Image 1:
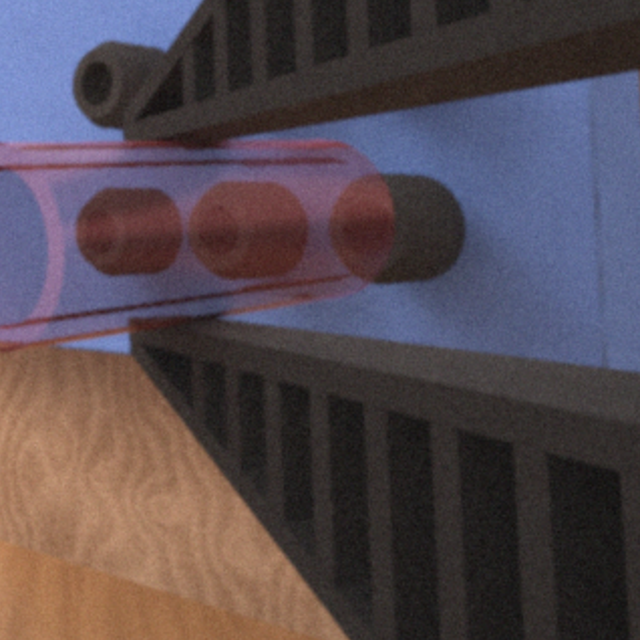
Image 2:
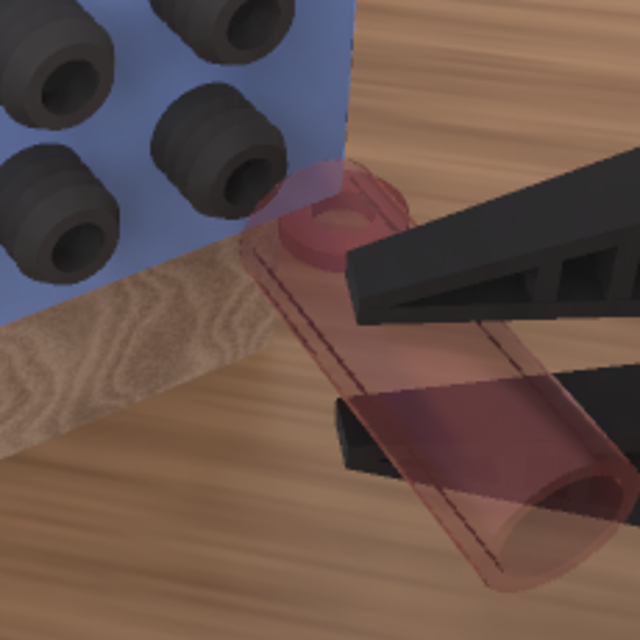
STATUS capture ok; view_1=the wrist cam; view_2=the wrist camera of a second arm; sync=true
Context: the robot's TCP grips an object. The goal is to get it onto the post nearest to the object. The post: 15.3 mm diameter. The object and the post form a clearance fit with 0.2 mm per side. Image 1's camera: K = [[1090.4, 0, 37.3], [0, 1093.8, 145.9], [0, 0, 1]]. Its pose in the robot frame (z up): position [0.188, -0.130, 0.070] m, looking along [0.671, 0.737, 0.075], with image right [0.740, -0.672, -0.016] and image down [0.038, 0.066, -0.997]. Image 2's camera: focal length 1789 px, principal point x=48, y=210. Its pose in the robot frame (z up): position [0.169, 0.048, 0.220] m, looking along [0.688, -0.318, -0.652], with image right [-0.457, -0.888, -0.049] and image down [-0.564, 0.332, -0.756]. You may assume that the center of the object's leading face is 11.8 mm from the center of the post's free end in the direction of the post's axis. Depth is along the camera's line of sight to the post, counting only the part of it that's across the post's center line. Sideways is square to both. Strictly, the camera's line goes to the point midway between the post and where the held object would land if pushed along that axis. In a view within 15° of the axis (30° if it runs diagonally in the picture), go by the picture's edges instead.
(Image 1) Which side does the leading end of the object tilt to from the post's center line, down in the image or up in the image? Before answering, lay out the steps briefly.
Leading end at x=325, y=218
50 mm back along its center line: x=18, y=245
If it were straight, that would be at x=34, y=221
The difference has a component of 22.8 px down in the image
At about 10.35 px/mm, that's 22.8 / 10.35 = 2.2 mm
Its rear end leans asin(2.2 / 50) = 3° that way, so its leading end points up in the image
Answer: Up
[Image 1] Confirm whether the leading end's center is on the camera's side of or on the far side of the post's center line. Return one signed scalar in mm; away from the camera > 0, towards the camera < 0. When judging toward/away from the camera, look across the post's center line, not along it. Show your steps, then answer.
Image 1: leading end at x=325, y=218, post at x=366, y=229
Image 2: leading end at x=307, y=221, post at x=249, y=182
Let g be the gap along the axis, d the offset away from image 1's camera, and s the offset downward in image 1
s ≈ -1.4 mm
In image 1 it looks 4.9 mm out along the axis: 0.51 g + 0.86 d + 0.01 s = 4.9
In image 2 it looks 8.7 mm out along the axis: 0.77 g - 0.35 d + 0.54 s = 8.7
Solving: g = 11.7 mm, d = -1.2 mm
Answer: -1.2
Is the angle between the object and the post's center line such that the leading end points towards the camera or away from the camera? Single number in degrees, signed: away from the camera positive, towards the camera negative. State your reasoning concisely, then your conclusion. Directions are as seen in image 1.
Leading end at x=325, y=218
50 mm back along its center line: x=18, y=245
If it were straight, that would be at x=34, y=221
The difference has a component of 17.1 px away from the camera
At about 6.83 px/mm, that's 17.1 / 6.83 = 2.5 mm
Its rear end leans asin(2.5 / 50) = 3° that way, so its leading end points towards the camera
Answer: -3
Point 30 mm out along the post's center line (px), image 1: x=228, y=232
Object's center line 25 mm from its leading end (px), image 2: x=417, y=353
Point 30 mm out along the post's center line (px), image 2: x=383, y=321
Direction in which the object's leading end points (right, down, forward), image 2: [-0.41, -0.61, 0.67]
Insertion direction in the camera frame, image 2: [-0.46, -0.56, 0.69]
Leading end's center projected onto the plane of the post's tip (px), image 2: x=257, y=170
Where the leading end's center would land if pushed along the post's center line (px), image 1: x=375, y=218
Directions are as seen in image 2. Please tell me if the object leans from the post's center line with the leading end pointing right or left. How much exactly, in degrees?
Right, 4 degrees
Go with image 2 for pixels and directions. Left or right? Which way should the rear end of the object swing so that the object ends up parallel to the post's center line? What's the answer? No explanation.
Right
